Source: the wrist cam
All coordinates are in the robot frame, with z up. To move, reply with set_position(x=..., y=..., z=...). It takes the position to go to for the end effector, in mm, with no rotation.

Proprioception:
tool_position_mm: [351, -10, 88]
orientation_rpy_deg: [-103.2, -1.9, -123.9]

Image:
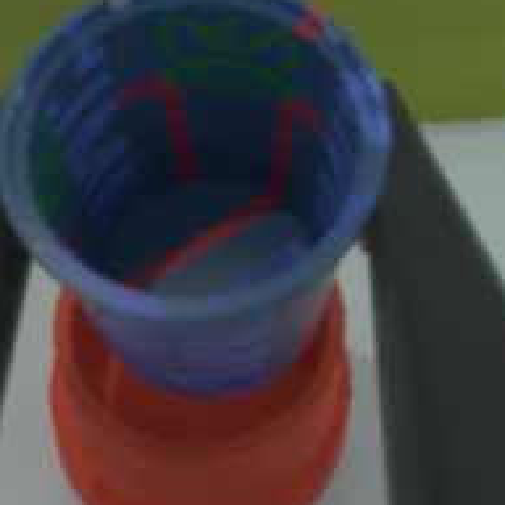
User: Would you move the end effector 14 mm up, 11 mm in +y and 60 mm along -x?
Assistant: set_position(x=291, y=1, z=102)
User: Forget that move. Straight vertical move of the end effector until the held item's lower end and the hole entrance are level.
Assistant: set_position(x=351, y=-10, z=80)
